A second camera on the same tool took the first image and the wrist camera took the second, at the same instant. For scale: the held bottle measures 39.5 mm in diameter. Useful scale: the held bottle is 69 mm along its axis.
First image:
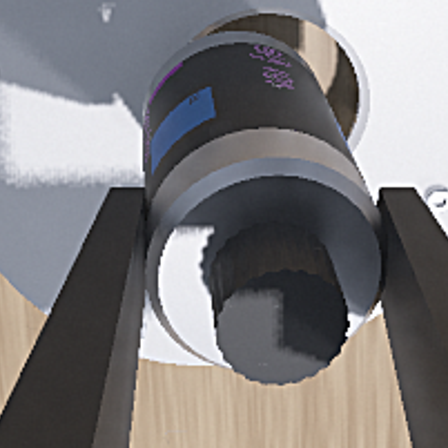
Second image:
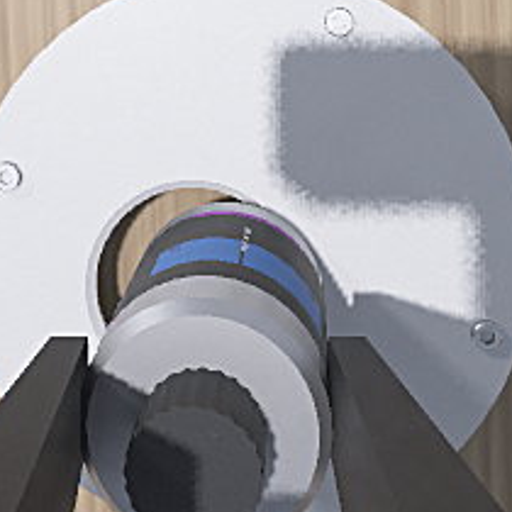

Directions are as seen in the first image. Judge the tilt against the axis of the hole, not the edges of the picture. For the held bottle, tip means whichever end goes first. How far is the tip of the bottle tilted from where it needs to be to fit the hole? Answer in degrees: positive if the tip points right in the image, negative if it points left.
-4°

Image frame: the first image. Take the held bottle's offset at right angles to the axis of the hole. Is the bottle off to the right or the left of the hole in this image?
The left

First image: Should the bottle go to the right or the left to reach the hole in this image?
The right

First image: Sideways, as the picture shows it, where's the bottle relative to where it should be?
Too far left
